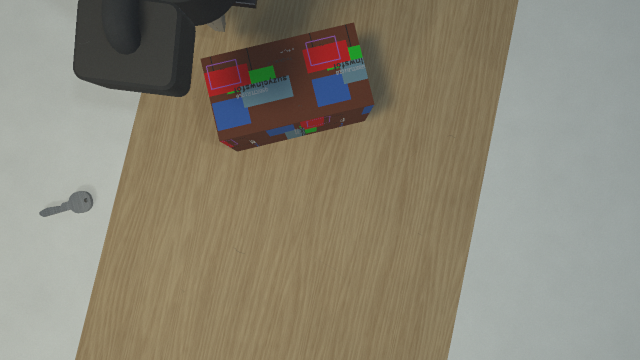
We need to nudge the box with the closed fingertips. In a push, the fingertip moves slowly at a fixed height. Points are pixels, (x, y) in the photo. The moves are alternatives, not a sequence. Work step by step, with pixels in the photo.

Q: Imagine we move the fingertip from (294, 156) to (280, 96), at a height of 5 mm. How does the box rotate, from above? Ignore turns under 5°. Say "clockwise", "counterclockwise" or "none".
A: Center of mass: (290, 92)
Looking along the push, its line passes 10 mm left of the center of mass.
Pushing on the left turns it clockwise.
Answer: clockwise

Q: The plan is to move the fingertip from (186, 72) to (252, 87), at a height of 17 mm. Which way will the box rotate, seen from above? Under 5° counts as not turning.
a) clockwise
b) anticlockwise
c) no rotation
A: Center of mass: (290, 92)
Looking along the push, its line passes 1 mm left of the center of mass.
That leaves almost no lever to turn it.
Answer: c

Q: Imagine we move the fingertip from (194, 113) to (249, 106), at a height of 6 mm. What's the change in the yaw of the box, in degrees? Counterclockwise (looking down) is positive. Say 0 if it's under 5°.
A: Center of mass: (290, 92)
The line of the push goes through the center of mass.
That leaves almost no lever to turn it.
Answer: 0

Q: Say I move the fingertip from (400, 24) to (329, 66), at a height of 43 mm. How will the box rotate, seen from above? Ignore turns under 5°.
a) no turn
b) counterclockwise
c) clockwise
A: Center of mass: (290, 92)
The line of the push goes through the center of mass.
That leaves almost no lever to turn it.
Answer: a
